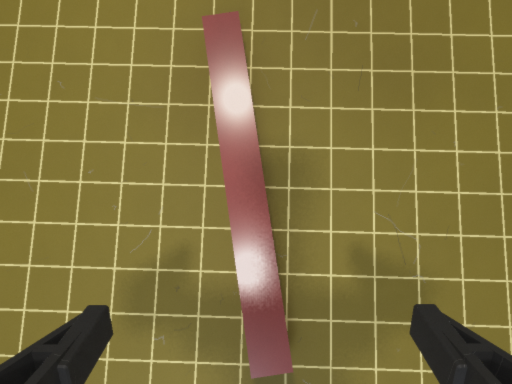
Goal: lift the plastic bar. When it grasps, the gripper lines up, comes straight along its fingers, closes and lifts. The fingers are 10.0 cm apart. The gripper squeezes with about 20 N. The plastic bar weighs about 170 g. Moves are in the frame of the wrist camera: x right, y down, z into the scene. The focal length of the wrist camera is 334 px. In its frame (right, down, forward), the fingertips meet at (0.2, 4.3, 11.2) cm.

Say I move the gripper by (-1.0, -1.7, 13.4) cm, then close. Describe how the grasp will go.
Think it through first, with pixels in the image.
Open fingertips: (176, 226) and (312, 226)
Their height above the table: 0.8 cm
Way in: clear.
The fingers overlap it by 2.4 cm from their tips.
Width at the pads: 2.8 cm
Once gripped, the pads press on it about 5° from head-on.
Weight: about 170 g
Center of mass: (245, 184)
The pads can hold that.
Answer: It's held firmly, and lifts cleanly.
